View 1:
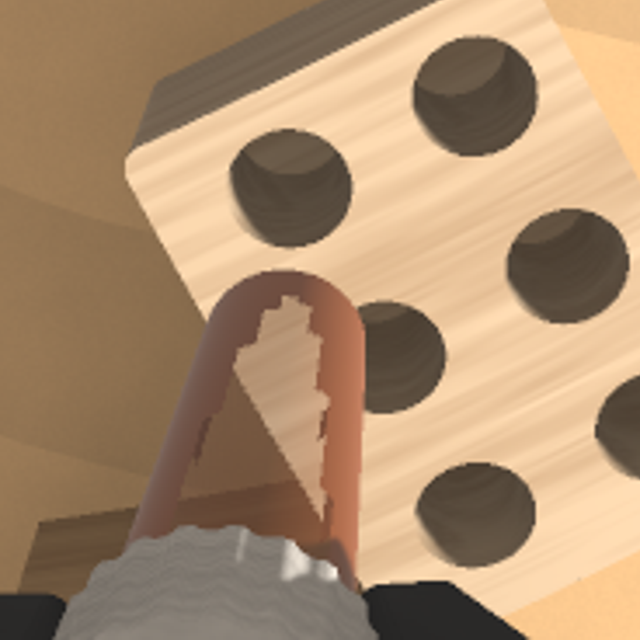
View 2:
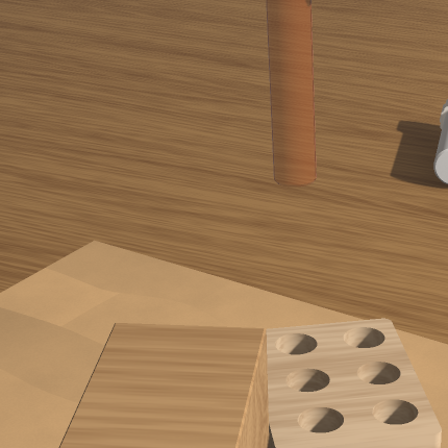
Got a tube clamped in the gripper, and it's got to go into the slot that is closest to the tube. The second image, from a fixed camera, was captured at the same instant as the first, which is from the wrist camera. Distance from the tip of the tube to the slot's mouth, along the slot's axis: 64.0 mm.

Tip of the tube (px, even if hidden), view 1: [285, 342]
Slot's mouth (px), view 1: [289, 189]
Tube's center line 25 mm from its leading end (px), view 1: [269, 423]
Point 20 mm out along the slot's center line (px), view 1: [288, 232]
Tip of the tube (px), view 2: [295, 180]
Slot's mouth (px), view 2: [296, 343]
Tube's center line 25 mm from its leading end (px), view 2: [292, 109]
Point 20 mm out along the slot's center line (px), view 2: [295, 295]
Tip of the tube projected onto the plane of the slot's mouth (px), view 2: [297, 341]
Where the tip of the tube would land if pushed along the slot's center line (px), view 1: [289, 176]

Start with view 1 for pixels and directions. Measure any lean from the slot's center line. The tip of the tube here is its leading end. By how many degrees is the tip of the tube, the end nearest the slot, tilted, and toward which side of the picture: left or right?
2° to the right

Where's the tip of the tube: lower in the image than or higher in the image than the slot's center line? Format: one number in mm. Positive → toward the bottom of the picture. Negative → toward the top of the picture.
-1.6

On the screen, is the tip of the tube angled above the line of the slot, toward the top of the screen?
No

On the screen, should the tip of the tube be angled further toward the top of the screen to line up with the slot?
Yes

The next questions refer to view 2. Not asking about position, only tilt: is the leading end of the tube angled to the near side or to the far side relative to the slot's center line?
Near side
